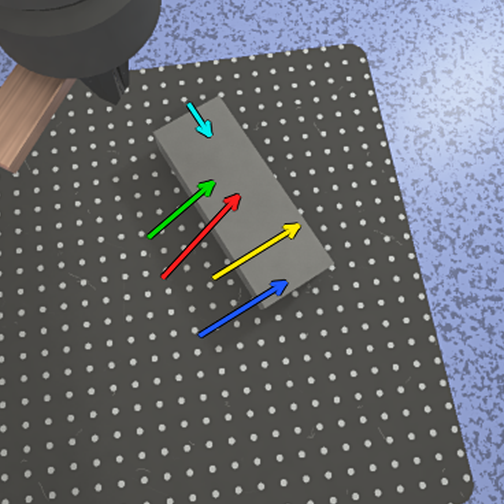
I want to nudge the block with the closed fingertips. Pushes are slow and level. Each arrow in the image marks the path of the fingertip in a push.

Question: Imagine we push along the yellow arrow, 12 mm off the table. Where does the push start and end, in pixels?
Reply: From (214, 277) to (297, 226)

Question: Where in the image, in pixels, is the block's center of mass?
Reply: (239, 202)

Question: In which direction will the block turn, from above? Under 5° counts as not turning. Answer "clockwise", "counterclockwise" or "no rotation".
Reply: counterclockwise
